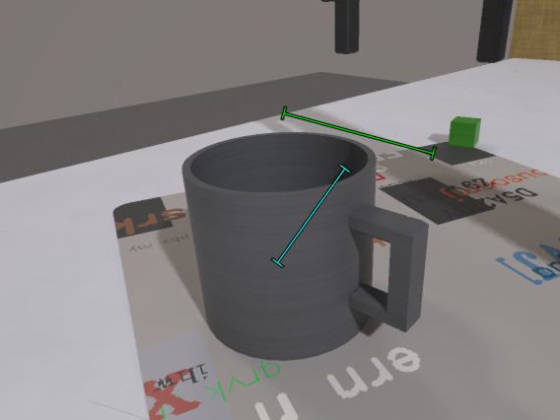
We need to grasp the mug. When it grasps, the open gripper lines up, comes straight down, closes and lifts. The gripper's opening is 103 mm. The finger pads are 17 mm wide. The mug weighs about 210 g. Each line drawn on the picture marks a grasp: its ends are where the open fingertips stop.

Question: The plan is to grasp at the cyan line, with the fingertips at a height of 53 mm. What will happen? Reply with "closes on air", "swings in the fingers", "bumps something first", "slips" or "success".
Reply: success
